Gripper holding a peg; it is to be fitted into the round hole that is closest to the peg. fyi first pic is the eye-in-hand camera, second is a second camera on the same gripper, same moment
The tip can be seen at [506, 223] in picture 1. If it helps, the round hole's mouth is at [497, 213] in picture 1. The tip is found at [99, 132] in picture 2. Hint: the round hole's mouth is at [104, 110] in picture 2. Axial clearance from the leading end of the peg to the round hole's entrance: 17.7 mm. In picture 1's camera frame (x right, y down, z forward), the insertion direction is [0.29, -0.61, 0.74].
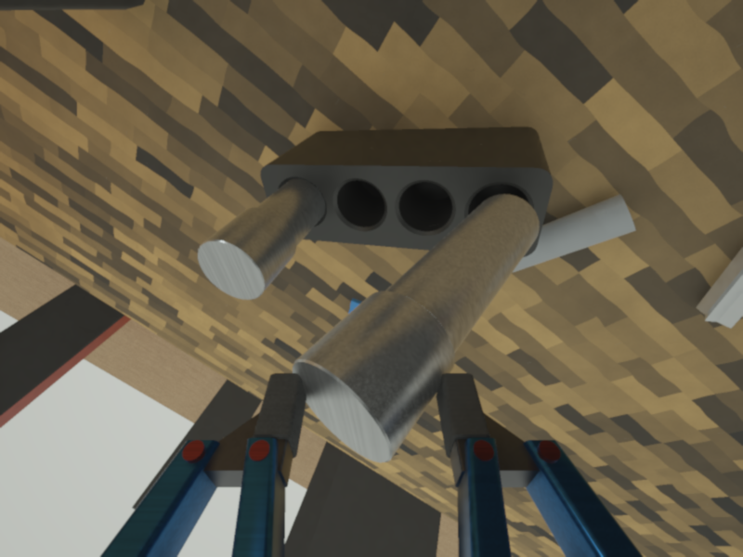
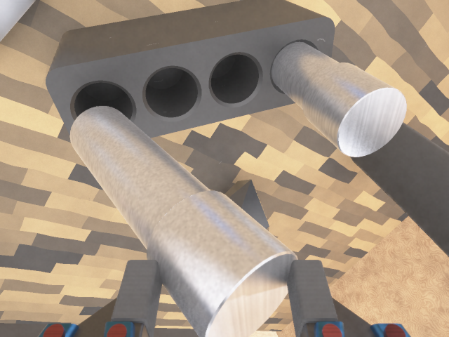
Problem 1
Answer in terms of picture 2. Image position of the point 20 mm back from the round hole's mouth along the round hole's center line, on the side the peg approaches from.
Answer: [104, 127]

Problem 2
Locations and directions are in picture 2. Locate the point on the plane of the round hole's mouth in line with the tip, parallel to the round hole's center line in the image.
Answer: [100, 117]

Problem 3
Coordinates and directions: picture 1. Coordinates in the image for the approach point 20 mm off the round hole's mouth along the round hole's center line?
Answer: [497, 231]

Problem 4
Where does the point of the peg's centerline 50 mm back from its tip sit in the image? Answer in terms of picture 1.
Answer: [461, 273]

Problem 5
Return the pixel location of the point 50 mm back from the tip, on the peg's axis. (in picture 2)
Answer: [141, 177]

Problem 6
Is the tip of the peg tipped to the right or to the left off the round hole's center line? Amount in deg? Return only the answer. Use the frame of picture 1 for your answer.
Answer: Right, 21°

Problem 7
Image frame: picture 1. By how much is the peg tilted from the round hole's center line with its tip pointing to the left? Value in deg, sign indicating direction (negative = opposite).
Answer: -21

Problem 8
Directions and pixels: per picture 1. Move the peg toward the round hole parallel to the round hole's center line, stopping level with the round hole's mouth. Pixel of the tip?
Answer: [506, 207]

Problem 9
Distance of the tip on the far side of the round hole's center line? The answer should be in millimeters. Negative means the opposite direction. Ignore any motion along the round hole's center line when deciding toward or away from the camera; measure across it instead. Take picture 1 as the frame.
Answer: -3.1

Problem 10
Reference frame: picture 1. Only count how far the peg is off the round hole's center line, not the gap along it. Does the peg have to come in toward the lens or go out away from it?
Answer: out
